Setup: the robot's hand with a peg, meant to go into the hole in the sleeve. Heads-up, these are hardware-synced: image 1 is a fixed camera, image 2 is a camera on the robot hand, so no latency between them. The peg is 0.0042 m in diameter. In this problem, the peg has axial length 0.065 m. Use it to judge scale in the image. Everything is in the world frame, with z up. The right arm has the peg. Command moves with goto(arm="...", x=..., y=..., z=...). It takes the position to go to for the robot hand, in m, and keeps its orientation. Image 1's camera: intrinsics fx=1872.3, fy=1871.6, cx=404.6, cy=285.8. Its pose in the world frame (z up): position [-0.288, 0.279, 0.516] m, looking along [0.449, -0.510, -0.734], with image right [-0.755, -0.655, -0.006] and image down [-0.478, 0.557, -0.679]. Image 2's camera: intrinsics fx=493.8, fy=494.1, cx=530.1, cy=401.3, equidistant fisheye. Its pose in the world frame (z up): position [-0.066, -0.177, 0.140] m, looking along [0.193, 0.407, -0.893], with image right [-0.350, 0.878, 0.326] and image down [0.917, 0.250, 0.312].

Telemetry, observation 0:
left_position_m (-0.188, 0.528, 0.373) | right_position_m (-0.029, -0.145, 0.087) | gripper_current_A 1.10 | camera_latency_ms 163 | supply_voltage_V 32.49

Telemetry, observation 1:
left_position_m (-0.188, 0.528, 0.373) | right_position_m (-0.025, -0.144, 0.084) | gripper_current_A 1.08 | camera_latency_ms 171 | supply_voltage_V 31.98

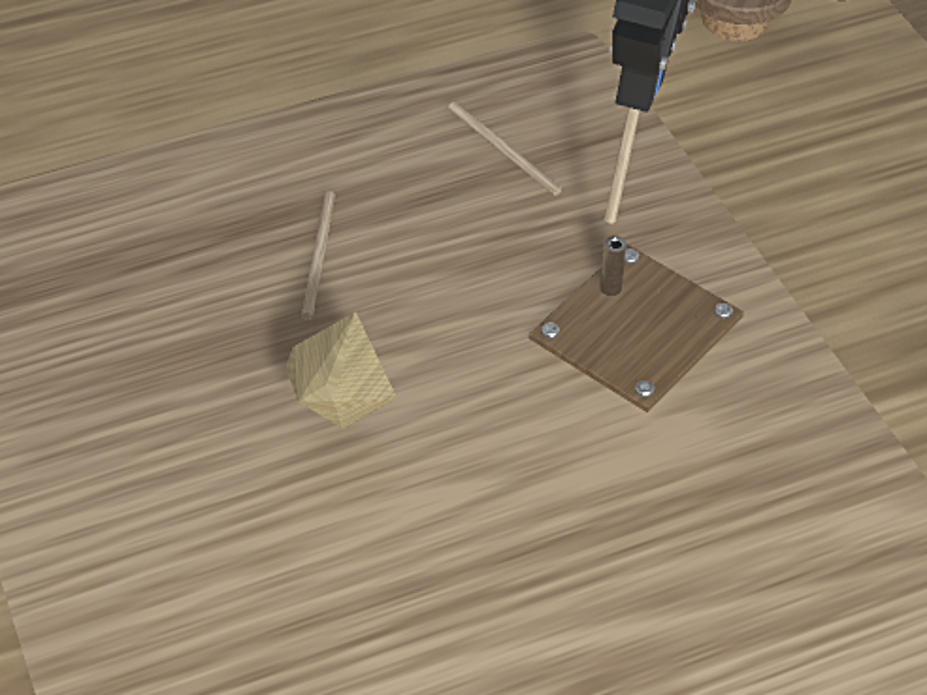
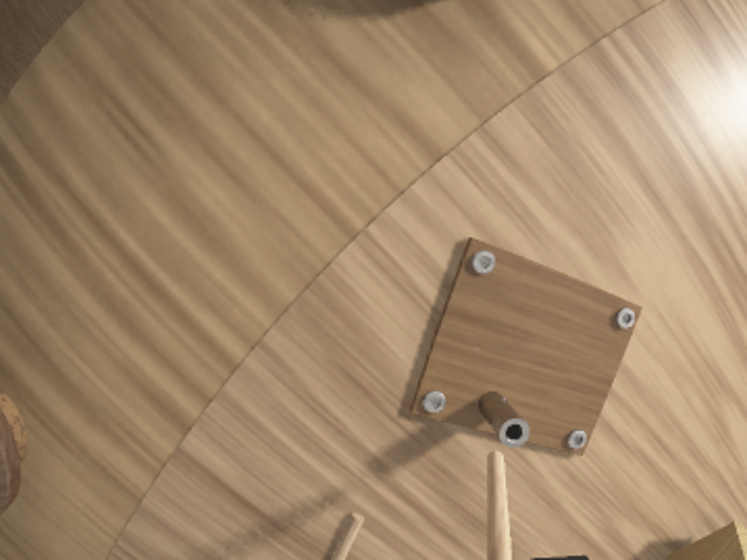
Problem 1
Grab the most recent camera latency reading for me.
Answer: 171 ms
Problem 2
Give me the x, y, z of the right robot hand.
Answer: (-0.025, -0.144, 0.084)
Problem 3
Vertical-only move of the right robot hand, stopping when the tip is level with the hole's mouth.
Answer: goto(arm="right", x=-0.025, y=-0.144, z=0.079)
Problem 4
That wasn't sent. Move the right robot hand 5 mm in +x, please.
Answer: goto(arm="right", x=-0.020, y=-0.144, z=0.084)
